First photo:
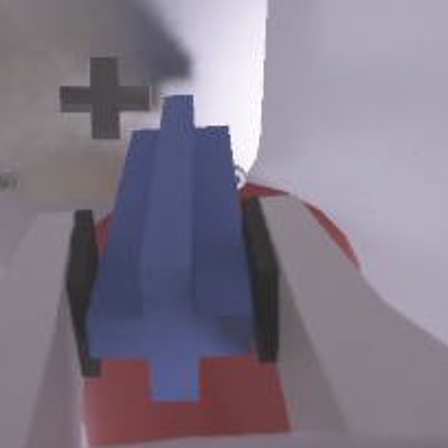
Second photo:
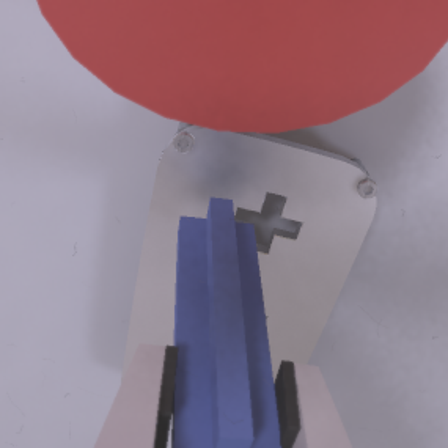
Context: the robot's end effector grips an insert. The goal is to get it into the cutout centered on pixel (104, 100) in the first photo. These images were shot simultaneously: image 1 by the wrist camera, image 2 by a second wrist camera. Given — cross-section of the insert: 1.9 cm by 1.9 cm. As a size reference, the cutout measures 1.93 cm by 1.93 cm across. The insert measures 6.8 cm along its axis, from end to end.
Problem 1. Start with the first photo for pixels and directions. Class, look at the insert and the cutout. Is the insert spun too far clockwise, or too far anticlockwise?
anticlockwise
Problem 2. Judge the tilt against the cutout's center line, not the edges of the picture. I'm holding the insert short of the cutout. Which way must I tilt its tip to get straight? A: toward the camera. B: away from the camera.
A
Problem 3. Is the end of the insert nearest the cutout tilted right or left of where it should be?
right
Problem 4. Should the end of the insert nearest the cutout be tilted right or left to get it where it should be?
left
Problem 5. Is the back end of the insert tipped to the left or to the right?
left
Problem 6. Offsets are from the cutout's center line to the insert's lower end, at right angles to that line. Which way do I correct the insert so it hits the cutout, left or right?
left
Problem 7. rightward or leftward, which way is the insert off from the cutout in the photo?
rightward
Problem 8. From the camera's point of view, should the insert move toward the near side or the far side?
Toward the near side.
